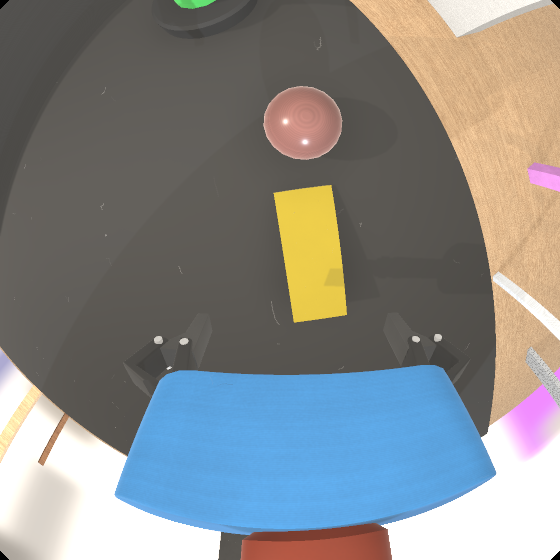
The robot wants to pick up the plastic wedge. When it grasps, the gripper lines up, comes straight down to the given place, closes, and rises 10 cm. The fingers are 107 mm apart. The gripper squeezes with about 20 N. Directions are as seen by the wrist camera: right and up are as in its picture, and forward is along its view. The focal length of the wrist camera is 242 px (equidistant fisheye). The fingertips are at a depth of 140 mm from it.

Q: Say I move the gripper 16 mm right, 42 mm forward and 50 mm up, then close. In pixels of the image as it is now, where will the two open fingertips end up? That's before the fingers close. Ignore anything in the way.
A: [245, 248] and [381, 249]

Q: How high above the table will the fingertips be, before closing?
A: 24 mm

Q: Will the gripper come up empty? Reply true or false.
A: true

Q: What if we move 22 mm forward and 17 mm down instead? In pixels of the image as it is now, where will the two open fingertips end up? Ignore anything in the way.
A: [220, 340] and [371, 339]

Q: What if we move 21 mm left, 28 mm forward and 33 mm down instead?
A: [196, 358] and [340, 360]

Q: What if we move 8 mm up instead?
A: [210, 309] and [385, 309]

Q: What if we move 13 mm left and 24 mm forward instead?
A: [202, 316] and [354, 317]

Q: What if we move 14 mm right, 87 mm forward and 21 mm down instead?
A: [250, 328] and [360, 327]

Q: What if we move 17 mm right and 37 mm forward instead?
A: [246, 314] and [385, 313]

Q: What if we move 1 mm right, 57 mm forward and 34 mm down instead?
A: [232, 350] and [357, 349]
